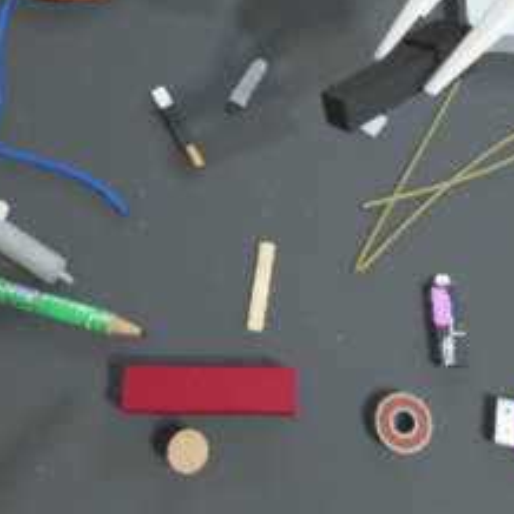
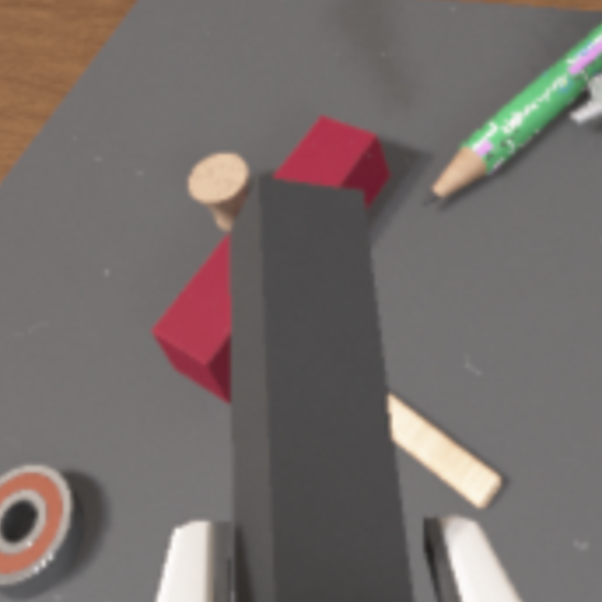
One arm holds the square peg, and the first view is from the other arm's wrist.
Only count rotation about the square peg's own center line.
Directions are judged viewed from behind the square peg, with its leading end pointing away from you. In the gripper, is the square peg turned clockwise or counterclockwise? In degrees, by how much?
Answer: 16° clockwise
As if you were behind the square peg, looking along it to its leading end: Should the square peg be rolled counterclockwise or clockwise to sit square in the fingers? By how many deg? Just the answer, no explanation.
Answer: 16° counterclockwise
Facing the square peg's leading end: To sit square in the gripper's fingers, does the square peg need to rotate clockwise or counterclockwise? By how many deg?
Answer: 16° clockwise
